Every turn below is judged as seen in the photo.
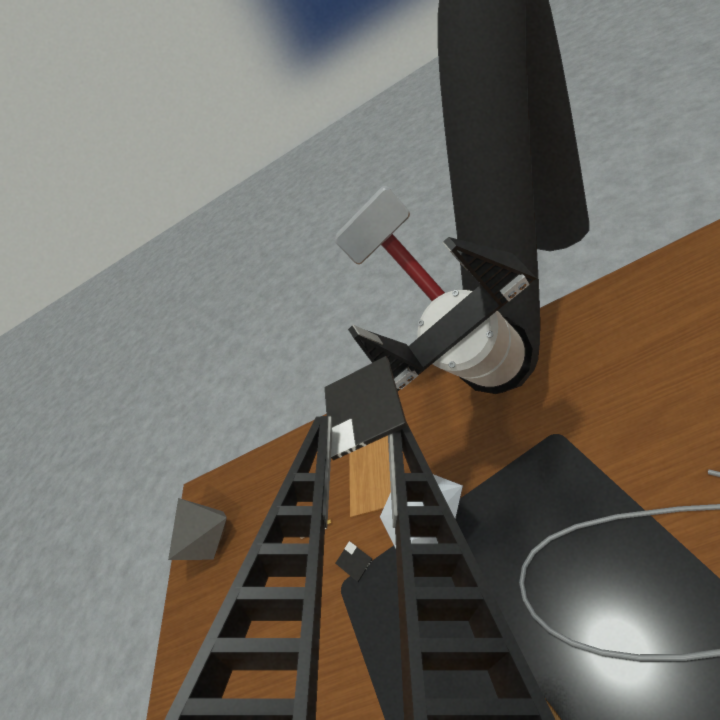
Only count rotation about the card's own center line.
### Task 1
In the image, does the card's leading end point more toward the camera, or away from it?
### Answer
Away
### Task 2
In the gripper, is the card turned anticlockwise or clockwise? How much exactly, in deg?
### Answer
Anticlockwise, 28 deg
